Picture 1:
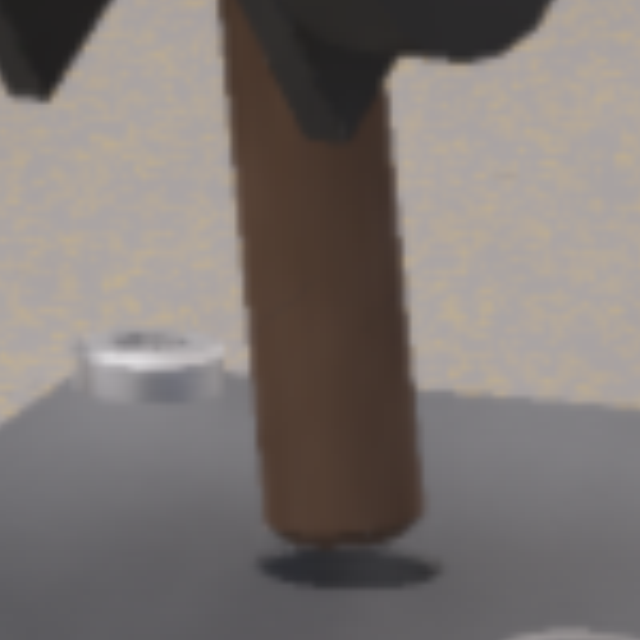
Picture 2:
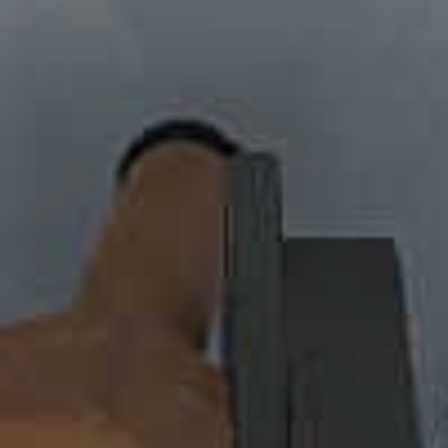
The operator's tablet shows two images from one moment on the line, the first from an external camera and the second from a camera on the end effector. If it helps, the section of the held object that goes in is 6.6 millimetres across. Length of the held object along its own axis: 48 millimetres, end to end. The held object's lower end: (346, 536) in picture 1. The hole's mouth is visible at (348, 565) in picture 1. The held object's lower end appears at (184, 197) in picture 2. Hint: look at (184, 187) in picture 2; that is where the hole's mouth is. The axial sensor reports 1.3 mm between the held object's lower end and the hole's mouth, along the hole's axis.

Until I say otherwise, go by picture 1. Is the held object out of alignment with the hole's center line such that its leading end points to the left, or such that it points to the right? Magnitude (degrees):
6 degrees right
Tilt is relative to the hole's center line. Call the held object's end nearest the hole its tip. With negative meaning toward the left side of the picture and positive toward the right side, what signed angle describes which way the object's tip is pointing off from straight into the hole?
+6°
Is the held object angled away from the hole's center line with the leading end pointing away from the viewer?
No
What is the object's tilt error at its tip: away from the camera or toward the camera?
The tip is off by 3° toward the camera.
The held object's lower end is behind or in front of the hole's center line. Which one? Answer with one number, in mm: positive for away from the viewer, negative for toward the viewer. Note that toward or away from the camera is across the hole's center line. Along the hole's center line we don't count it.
0
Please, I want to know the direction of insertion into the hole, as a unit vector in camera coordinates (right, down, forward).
[0.01, 0.99, 0.13]
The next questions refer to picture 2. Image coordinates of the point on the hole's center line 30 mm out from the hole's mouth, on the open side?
(190, 374)
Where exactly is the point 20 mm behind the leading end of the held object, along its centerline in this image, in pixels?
(140, 317)
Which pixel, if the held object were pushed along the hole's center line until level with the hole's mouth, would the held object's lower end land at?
(184, 190)
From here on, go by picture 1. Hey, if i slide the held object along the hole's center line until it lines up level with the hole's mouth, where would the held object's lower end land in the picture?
(346, 566)
